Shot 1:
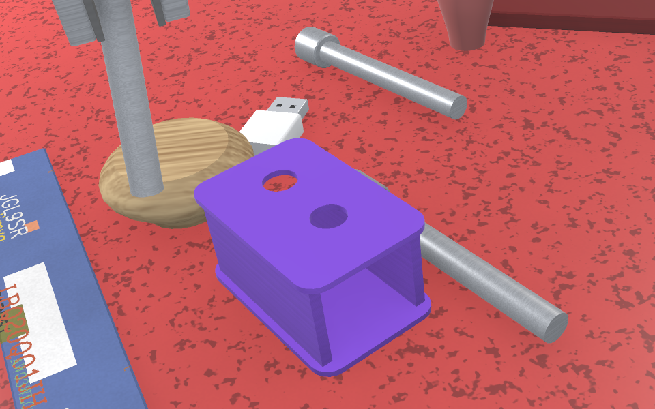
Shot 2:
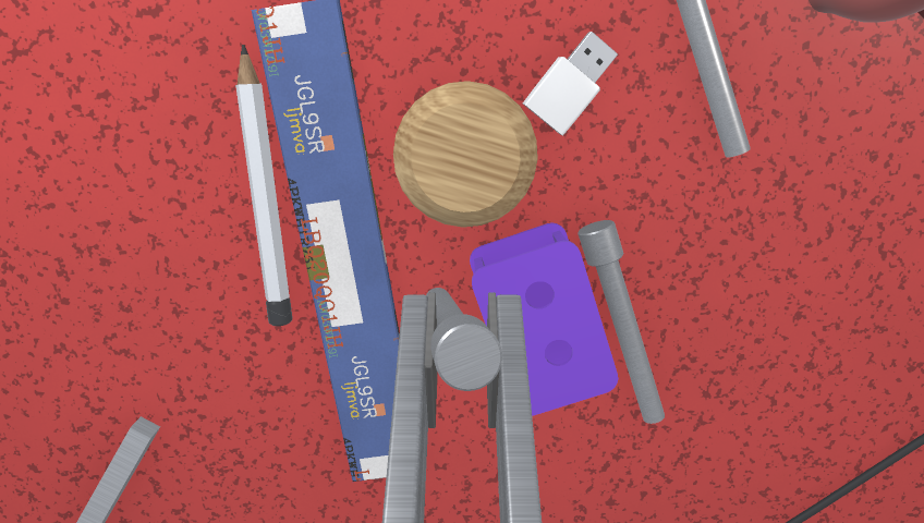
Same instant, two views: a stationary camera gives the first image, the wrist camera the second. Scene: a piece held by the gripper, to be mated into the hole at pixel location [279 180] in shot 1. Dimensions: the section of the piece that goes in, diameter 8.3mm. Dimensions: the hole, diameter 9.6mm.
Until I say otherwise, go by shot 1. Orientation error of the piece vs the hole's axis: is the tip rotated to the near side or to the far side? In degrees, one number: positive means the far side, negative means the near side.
-11.1
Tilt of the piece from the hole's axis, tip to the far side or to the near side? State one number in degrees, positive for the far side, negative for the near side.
-11.1
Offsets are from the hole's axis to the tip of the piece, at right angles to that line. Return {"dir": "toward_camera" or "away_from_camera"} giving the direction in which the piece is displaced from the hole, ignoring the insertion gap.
{"dir": "toward_camera"}
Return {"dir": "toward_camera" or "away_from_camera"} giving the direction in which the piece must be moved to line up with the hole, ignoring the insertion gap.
{"dir": "away_from_camera"}
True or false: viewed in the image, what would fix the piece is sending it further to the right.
True
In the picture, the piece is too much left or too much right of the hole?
Too much left
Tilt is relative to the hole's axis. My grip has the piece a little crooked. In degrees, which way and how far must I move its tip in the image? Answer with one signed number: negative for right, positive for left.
-5.3°
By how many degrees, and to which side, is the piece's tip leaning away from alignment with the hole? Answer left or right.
5.3 degrees, left
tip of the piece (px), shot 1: (147, 190)
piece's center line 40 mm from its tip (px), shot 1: (118, 34)
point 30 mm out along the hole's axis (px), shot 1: (260, 80)
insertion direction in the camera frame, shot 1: [0.13, 0.79, 0.59]
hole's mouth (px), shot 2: (539, 295)
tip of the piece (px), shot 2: (437, 300)
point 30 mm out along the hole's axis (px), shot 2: (553, 328)
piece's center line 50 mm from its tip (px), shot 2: (453, 329)
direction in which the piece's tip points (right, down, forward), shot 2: [-0.11, -0.08, 0.99]
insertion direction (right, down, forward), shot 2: [-0.01, -0.27, 0.96]
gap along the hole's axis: 7.6 mm
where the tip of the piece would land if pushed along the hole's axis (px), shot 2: (438, 293)
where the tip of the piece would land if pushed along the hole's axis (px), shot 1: (154, 214)
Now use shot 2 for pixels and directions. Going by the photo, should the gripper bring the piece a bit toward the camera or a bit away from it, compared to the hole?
A bit away from the camera, 6.4 mm.
